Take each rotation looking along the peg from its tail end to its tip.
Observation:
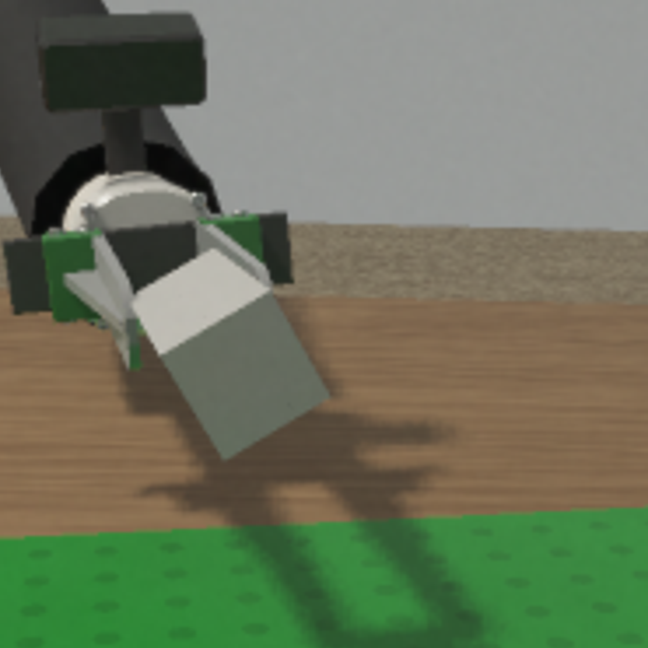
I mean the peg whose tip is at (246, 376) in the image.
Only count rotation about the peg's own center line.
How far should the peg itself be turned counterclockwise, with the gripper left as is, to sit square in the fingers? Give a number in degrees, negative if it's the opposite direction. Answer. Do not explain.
24

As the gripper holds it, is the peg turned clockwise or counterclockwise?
Clockwise
